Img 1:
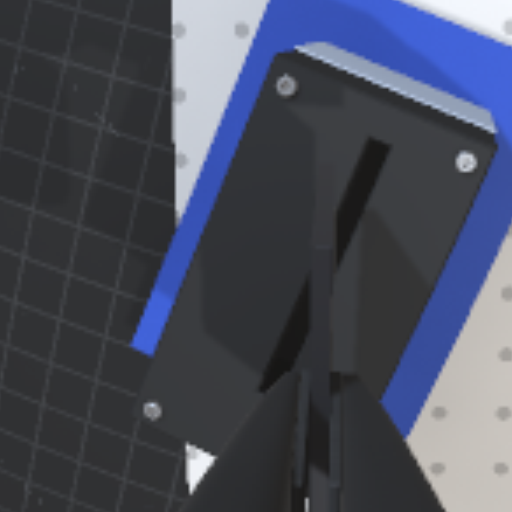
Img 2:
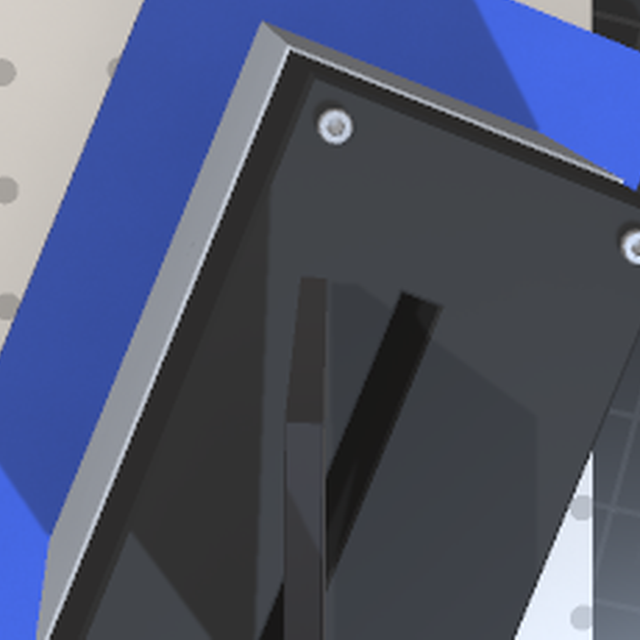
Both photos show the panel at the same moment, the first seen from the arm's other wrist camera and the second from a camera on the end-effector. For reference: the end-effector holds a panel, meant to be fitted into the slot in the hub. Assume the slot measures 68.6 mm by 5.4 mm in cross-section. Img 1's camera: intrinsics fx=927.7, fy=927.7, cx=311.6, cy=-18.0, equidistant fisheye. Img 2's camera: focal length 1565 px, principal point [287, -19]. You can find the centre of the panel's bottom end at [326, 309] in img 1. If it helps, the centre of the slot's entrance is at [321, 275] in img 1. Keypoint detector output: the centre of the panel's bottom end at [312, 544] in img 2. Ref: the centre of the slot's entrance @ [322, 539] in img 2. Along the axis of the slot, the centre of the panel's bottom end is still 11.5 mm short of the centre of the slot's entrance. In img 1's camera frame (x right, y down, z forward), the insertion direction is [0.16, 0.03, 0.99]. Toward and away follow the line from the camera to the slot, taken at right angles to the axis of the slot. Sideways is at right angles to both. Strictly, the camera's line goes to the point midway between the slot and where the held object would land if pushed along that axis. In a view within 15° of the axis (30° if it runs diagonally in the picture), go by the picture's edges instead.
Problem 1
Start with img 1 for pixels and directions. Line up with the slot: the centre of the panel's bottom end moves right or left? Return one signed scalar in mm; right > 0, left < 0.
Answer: -4.2
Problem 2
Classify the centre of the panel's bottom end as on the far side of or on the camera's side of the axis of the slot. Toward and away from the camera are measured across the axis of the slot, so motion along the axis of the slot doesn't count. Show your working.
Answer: Img 1: leading end at [326, 309], slot at [321, 275]
Img 2: leading end at [312, 544], slot at [322, 539]
Let g be the gap along the axis, d the offset away from img 1's camera, and s the offset to the right in img 1
s ≈ 4.2 mm
In img 1 it looks 6.1 mm out along the axis: 0.31 g + 0.95 d - 0.03 s = 6.1
In img 2 it looks 0.1 mm out along the axis: 0.4 g - 0.7 d - 0.6 s = 0.1
Solving: g = 11.5 mm, d = 2.8 mm
=> Far side
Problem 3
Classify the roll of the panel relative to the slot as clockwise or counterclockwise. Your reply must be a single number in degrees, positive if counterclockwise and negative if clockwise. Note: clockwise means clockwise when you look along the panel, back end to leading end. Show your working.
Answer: Across its leading end, its midline runs from [318, 309] to [333, 309]
Matched to the slot, that would run from [319, 306] to [333, 311]
So it's rolled about 22° counterclockwise
=> 22
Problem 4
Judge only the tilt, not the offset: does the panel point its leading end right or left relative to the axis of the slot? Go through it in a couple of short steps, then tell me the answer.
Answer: Leading end at [326, 309]
50 mm back along its center line: [321, 410]
If it were straight, that would be at [284, 398]
The difference has a component of 39.0 px right
At about 5.91 px/mm, that's 39.0 / 5.91 = 6.6 mm
Its back end leans asin(6.6 / 50) = 8° that way, so its leading end points left
=> Left
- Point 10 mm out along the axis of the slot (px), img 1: [315, 288]
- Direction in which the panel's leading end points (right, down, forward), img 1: [0.03, -0.01, 1.00]
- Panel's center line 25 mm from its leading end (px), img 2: [308, 628]
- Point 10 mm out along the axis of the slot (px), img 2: [332, 572]
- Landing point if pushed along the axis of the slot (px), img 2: [302, 508]
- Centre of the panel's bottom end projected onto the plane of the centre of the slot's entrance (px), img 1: [333, 294]
